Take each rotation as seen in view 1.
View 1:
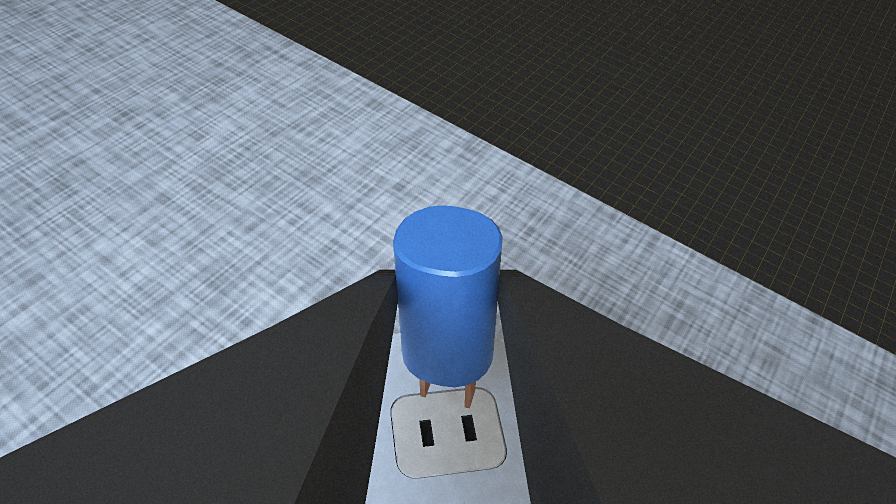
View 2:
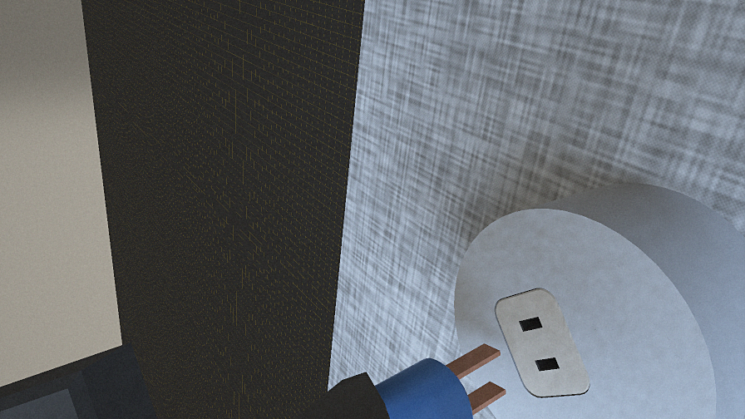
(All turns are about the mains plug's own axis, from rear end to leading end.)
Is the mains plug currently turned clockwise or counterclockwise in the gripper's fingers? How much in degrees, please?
Clockwise, 16 deg

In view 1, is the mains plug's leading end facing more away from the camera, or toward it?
Away

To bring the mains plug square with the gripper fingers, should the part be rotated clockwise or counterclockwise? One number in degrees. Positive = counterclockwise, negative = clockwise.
16
